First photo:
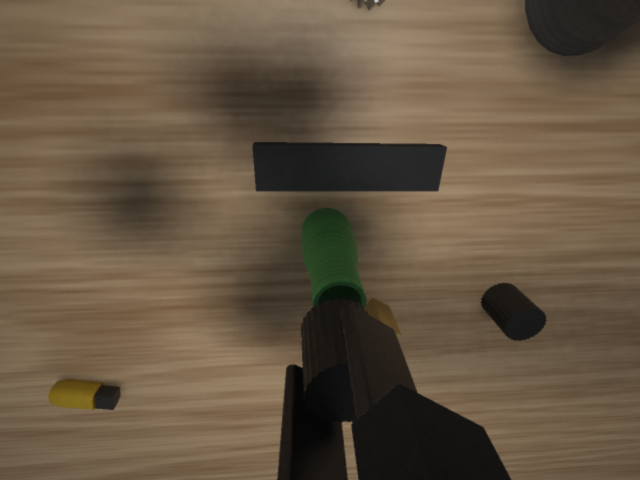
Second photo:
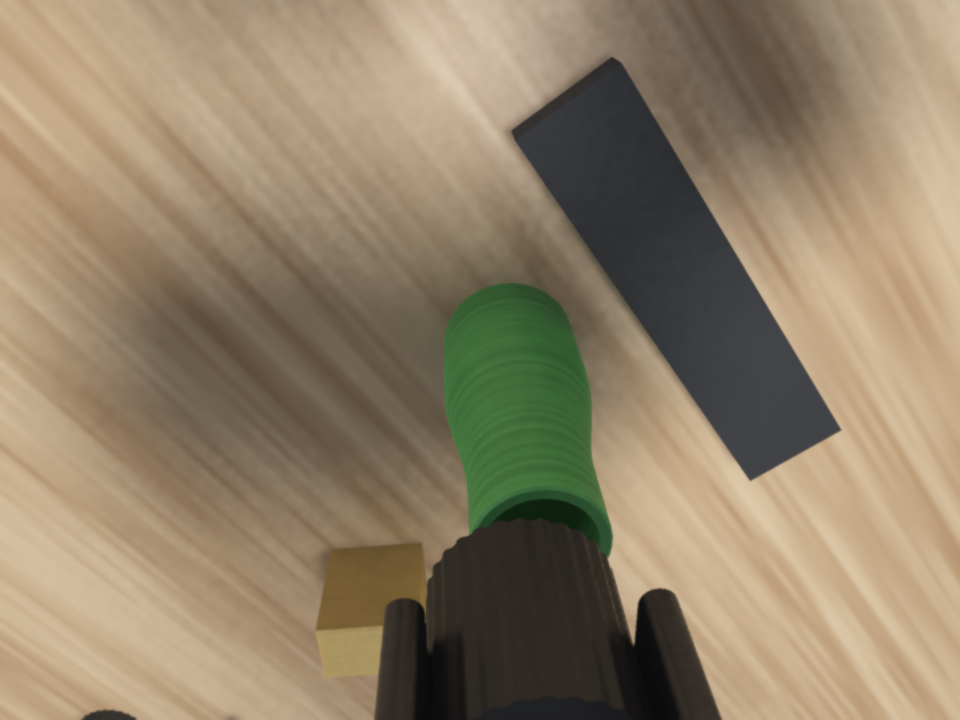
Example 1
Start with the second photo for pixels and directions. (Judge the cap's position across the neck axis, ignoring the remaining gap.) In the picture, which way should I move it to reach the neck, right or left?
right
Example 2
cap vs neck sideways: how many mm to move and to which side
4 mm, right
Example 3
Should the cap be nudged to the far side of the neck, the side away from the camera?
Yes
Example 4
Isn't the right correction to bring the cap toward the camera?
No
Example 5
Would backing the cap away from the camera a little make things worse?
No
